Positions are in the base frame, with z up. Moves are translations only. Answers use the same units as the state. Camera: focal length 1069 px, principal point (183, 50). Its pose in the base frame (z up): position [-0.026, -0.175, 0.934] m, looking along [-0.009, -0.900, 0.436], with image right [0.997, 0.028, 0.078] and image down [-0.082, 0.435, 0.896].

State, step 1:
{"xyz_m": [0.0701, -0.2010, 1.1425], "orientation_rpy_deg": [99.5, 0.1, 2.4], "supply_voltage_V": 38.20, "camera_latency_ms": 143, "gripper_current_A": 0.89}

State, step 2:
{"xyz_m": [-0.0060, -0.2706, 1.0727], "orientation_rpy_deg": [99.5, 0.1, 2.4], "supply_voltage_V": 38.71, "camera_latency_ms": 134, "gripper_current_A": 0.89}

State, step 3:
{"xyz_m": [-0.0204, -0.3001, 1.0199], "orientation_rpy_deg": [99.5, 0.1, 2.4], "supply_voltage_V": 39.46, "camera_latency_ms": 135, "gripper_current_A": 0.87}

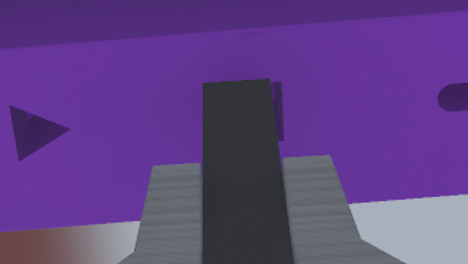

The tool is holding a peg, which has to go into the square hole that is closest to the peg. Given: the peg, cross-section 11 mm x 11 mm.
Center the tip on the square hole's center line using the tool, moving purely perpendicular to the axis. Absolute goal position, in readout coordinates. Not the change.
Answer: [-0.0185, -0.3001, 1.0224]

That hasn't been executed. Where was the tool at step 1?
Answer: [0.0701, -0.2010, 1.1425]

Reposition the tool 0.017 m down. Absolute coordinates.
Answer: [-0.0204, -0.3001, 1.0029]

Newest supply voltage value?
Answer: 39.46 V
